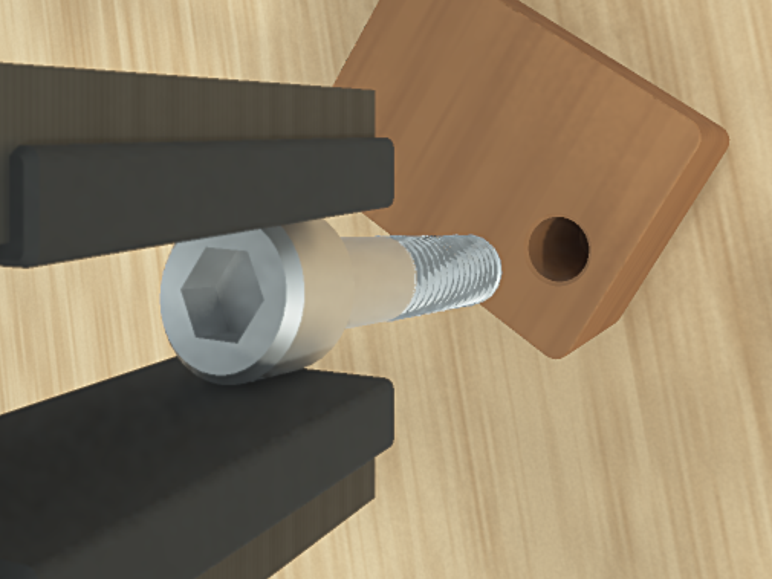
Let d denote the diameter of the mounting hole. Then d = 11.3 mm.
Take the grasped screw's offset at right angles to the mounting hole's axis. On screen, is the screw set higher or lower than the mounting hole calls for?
higher

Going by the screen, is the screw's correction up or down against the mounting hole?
The correction is down on the screen.

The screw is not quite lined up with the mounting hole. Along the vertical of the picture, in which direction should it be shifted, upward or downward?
Downward

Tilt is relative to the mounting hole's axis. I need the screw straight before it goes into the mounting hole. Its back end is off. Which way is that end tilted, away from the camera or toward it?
Toward the camera.

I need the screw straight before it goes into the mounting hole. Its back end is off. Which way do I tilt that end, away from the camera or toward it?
Away from the camera.

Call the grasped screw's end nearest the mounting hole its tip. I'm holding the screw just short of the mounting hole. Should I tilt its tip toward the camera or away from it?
Toward the camera.

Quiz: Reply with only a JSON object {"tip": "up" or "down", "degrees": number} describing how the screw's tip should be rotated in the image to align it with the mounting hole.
{"tip": "up", "degrees": 5}

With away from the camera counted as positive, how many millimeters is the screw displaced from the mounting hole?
2 mm
